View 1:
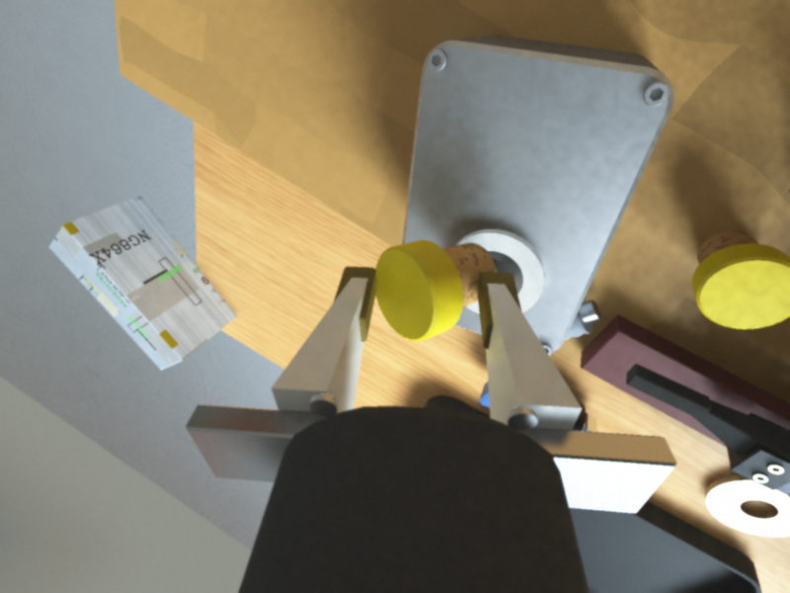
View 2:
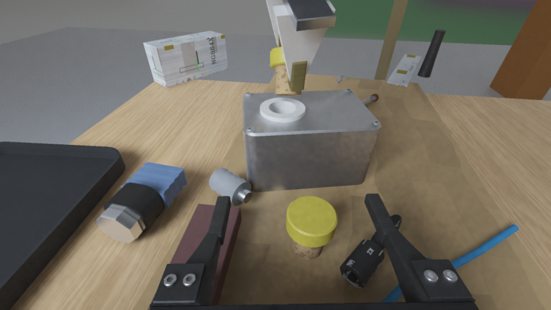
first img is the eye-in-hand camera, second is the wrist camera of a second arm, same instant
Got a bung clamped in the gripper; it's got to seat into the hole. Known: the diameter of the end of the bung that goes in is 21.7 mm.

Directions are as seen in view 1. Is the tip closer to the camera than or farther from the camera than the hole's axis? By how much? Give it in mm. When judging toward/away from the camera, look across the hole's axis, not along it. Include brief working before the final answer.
View 1: tip at (473, 270), hole at (492, 277)
View 2: tip at (288, 94), hole at (282, 107)
Let g be the gap along the axis, d the offset away from view 1's camera, and s the offset to the right in view 1
s ≈ -7.1 mm
In view 1 it looks 0.2 mm out along the axis: 0.54 g + 0.84 d + 0.04 s = 0.2
In view 2 it looks 9.8 mm out along the axis: 0.89 g - 0.45 s = 9.8
Solving: g = 7.4 mm, d = -4.2 mm
Answer: 4.2 mm closer
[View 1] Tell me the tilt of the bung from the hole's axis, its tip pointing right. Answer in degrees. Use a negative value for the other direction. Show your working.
Tip at (473, 270)
30 mm back along its center line: (409, 292)
If it were straight, that would be at (448, 319)
The difference has a component of 47.5 px left
At about 3.28 px/mm, that's 47.5 / 3.28 = 14.5 mm
Its rear end leans asin(14.5 / 30) = 29° that way, so its tip points right
Answer: 29
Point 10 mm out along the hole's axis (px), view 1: (486, 291)
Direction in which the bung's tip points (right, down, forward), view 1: [0.78, -0.25, 0.58]
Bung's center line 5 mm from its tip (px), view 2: (288, 88)
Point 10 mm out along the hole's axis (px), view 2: (283, 95)
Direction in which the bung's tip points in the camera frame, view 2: [-0.03, 0.99, 0.15]
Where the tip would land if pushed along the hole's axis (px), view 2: (287, 103)
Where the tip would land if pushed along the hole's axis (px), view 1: (478, 261)
